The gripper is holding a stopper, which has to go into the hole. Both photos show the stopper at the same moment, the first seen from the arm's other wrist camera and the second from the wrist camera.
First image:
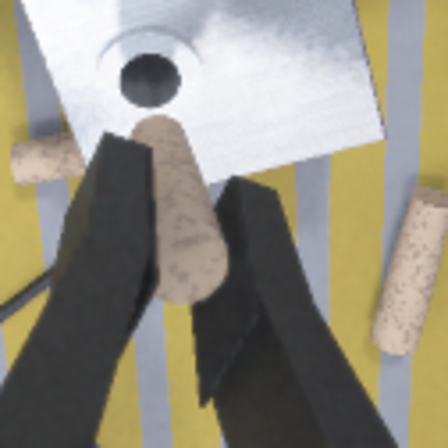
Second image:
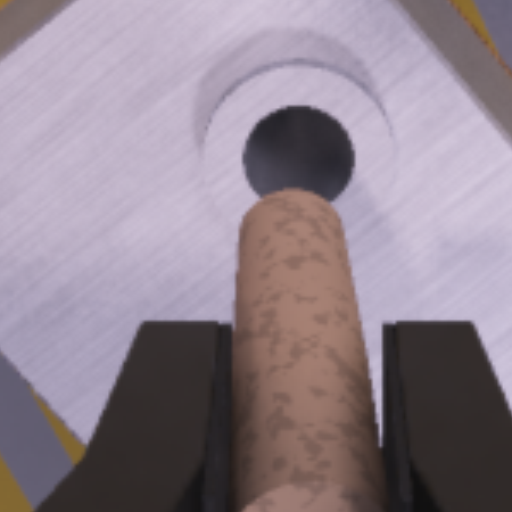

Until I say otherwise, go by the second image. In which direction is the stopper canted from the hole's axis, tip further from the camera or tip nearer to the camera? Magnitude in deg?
Nearer, 11°
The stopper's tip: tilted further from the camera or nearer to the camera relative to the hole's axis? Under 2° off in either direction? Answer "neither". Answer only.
Nearer
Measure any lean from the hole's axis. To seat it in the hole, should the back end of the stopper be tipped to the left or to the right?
left
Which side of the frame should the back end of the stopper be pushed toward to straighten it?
Left
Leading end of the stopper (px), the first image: (157, 142)
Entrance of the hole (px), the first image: (149, 81)
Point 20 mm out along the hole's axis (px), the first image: (152, 137)
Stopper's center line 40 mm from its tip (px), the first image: (178, 247)
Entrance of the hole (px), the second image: (298, 159)
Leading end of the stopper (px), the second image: (291, 235)
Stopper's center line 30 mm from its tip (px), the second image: (303, 430)
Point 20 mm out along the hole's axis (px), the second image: (297, 222)
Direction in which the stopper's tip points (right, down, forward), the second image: [-0.04, -0.38, 0.92]
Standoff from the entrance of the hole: 22 mm
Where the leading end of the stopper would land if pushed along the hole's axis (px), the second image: (292, 164)
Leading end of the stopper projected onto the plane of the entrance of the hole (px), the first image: (153, 80)
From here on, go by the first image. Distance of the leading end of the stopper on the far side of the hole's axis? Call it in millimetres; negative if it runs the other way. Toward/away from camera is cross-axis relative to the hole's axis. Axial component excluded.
0
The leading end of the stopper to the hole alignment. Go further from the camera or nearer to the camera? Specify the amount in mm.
0 mm
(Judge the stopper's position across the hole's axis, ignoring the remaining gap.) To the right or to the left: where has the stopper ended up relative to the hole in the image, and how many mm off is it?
To the right, 1 mm
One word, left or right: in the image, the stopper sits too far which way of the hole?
right
